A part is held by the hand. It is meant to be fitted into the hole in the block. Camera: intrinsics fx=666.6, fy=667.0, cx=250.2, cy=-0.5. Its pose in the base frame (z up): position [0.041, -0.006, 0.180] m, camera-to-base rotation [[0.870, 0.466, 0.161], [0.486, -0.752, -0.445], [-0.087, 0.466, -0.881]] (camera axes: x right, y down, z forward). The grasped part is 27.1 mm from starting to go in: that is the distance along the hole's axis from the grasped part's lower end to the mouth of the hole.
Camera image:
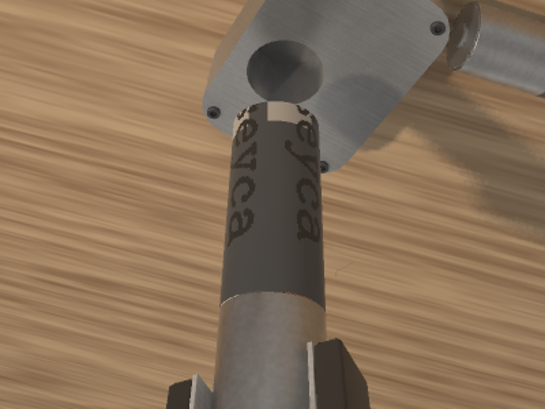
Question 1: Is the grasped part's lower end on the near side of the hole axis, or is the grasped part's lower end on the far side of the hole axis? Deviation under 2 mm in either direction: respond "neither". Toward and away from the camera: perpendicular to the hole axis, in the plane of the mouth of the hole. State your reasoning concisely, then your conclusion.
Tip at x=276, y=126, hole at x=285, y=73
Gap along the axis ≈ 27.1 mm
Pushed straight in, it lands at x=281, y=65
Its miss has a component of 7.3 px to the near side
Scale that way ≈ 2.96 px/mm
Offset = 7.3 / 2.96 = 2.5 mm
=> near side
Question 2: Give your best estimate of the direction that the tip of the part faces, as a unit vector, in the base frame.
[-0.16, 0.21, -0.96]
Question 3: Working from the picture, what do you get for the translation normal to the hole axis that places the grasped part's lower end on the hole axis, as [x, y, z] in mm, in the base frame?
[2.2, -1.6, 0.0]
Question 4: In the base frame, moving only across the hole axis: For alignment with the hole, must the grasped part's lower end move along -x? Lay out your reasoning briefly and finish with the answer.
Move right ≈ 1.3 mm, along [0.89, 0.45, 0.00]
Move to the far side ≈ 2.5 mm, along [0.45, -0.89, 0.00]
x: 1.3 × 0.89 + 2.5 × 0.45 = 2.3 mm
=> no
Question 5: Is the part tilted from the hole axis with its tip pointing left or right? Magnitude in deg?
left, 3 degrees
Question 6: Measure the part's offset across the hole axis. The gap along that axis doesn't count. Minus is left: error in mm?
-1.3 mm
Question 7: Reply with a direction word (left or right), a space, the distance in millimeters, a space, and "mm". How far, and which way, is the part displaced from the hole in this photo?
left 1.3 mm
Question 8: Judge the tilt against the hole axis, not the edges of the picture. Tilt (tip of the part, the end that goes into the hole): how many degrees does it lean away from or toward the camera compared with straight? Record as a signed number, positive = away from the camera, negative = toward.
-15°
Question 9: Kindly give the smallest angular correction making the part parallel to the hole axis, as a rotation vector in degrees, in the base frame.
[-12, -9, 0]
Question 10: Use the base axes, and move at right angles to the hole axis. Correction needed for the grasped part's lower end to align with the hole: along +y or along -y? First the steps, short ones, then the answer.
Move right ≈ 1.3 mm, along [0.89, 0.45, 0.00]
Move to the far side ≈ 2.5 mm, along [0.45, -0.89, 0.00]
y: 1.3 × 0.45 + 2.5 × -0.89 = -1.6 mm
=> -y
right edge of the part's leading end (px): x=318, y=128
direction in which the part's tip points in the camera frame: [0.04, -0.68, 0.73]
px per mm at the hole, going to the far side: 2.9
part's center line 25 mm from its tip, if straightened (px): x=269, y=201
